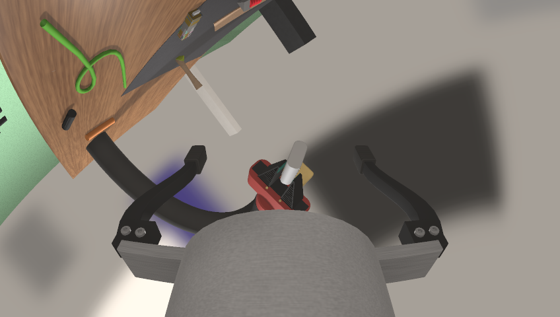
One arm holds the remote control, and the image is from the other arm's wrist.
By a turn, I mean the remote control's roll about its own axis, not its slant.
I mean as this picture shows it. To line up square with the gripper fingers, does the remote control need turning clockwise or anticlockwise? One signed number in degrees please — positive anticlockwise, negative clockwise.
-24.4
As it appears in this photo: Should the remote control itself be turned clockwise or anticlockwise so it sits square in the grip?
clockwise
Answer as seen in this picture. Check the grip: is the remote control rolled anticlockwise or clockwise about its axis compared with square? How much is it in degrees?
anticlockwise, 24.4°
